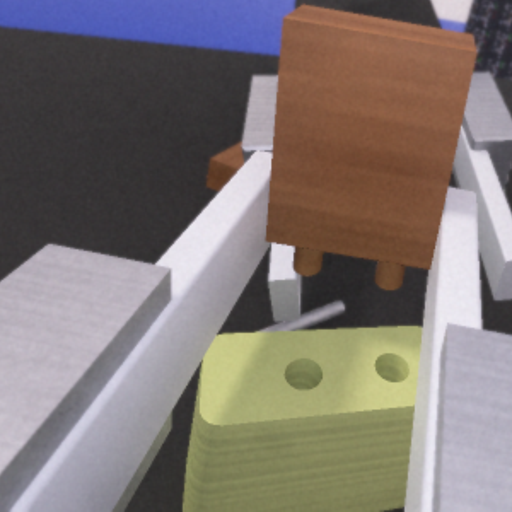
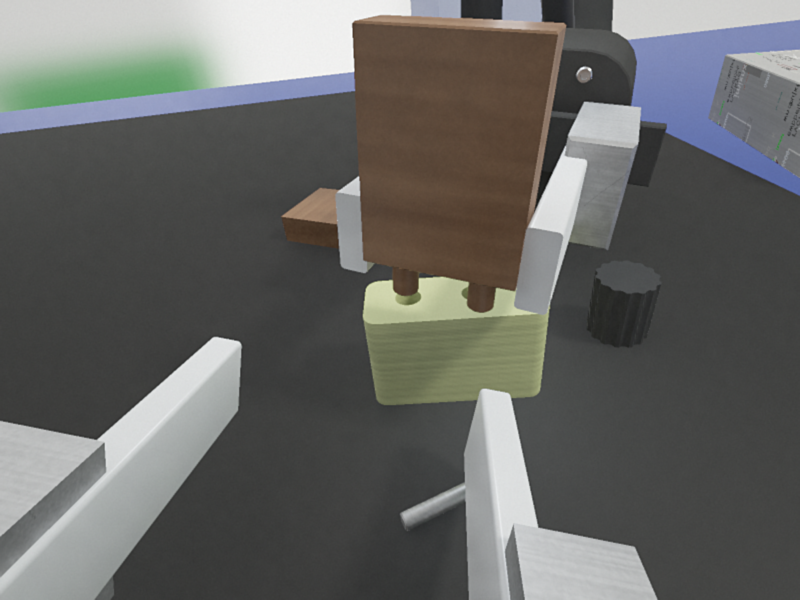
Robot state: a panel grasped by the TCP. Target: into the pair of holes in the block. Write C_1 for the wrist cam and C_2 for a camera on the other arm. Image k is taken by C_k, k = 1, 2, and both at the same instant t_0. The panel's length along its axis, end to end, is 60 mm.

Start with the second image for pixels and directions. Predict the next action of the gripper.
Swing the panel's back end 5° left, pivoting on its tip. Twist it 21° counterclockwise, as seen from its back end. Move the panel 16.8 mm farther from the camera. Then slide it straight in.

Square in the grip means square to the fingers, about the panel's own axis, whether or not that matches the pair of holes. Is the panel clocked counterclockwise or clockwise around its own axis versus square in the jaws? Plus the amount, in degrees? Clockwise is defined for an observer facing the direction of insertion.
Counterclockwise, 2°
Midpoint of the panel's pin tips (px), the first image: (347, 275)
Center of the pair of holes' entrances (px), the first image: (349, 370)
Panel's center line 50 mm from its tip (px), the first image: (377, 72)
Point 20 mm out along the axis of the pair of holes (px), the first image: (370, 294)
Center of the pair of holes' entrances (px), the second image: (441, 295)
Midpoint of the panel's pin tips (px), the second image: (442, 298)
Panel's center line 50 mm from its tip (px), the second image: (455, 80)
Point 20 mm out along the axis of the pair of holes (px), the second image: (438, 233)
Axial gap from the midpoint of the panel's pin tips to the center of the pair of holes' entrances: 10.9 mm
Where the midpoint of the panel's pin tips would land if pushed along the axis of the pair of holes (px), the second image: (443, 332)
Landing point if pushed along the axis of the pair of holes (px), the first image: (338, 312)
